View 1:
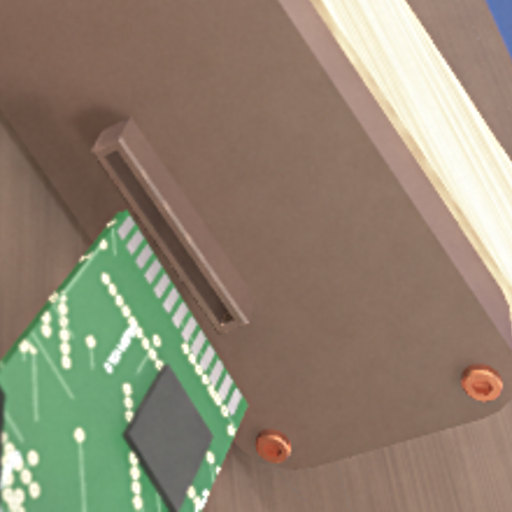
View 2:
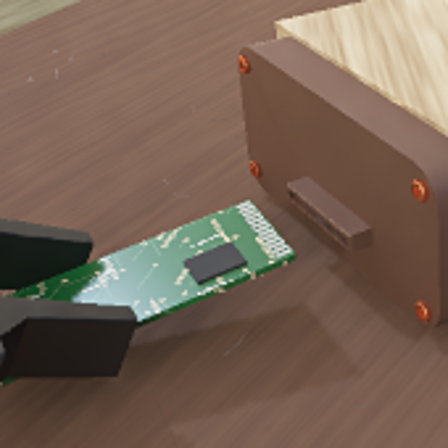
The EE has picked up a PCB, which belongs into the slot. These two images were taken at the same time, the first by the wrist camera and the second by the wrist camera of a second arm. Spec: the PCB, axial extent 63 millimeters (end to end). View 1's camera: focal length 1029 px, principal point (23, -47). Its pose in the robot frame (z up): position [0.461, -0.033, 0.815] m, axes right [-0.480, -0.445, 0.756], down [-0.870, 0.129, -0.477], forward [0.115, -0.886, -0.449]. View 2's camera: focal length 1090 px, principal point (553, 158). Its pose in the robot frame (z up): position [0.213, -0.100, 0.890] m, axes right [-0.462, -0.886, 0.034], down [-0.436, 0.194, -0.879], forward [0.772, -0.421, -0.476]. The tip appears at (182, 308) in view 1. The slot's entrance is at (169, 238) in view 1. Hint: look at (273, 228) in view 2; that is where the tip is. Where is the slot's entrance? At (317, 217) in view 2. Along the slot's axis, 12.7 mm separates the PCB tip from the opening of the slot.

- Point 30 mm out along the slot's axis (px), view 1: (111, 397)
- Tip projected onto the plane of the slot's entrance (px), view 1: (201, 247)

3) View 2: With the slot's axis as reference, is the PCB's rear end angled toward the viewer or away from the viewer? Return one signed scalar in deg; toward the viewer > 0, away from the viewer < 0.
-8.5

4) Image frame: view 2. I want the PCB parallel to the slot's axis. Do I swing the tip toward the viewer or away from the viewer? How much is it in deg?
8.5 degrees away

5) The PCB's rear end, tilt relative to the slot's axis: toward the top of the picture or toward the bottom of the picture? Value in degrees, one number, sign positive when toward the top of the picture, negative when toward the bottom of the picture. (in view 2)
-3.1
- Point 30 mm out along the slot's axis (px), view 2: (197, 259)
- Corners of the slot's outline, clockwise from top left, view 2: (288, 190), (346, 238), (347, 246), (289, 197)

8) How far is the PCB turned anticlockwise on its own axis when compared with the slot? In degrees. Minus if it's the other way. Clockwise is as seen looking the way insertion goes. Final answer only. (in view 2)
0.0

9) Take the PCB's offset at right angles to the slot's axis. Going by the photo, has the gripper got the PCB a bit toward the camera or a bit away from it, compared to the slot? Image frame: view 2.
A bit toward the camera, 4.1 mm.

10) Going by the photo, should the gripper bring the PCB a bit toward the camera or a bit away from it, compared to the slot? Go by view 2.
A bit away from the camera, 4.1 mm.
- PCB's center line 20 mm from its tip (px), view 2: (188, 262)
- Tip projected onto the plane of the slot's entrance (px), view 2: (322, 210)
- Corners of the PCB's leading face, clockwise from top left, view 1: (117, 212), (127, 208), (248, 403), (237, 406)
